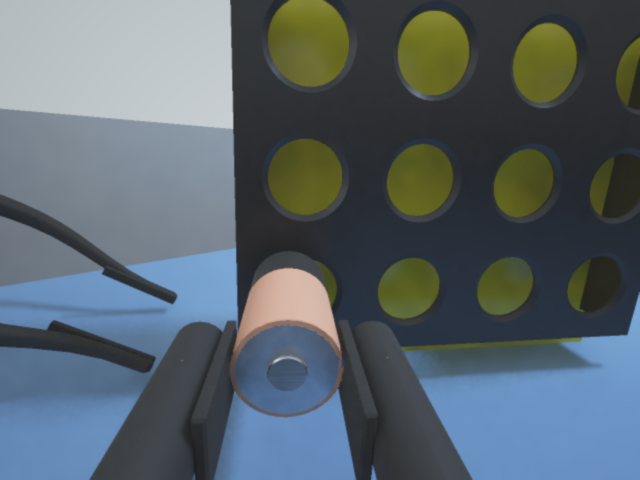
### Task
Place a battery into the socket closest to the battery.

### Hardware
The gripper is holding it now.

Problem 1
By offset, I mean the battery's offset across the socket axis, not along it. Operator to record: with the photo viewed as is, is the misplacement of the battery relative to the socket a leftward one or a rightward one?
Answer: Leftward
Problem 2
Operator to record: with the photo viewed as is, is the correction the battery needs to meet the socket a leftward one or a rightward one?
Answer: Rightward
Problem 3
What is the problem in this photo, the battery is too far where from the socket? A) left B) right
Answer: A
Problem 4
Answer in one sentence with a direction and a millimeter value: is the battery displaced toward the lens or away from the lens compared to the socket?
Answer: It is displaced 5.6 mm toward the lens.
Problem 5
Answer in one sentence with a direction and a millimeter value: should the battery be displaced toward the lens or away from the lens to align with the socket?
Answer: It should be displaced 5.6 mm away from the lens.
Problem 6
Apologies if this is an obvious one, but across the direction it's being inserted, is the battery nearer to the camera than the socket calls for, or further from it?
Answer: nearer
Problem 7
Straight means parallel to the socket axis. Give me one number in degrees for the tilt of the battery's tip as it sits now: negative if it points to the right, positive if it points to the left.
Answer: -4°
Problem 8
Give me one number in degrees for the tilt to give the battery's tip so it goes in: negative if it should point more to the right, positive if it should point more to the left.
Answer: +4°
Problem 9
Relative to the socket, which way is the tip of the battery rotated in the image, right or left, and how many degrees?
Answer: Right, 4 degrees
